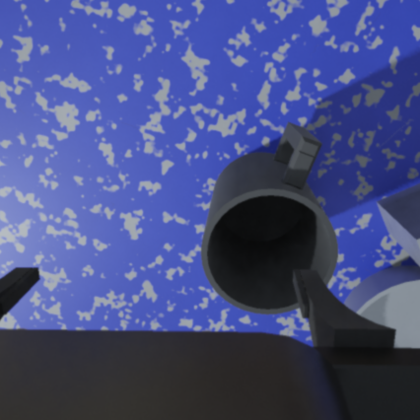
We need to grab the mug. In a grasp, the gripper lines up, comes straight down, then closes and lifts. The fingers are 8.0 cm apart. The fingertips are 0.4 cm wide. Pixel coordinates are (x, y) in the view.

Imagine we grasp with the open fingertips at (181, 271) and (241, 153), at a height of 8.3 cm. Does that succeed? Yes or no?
No
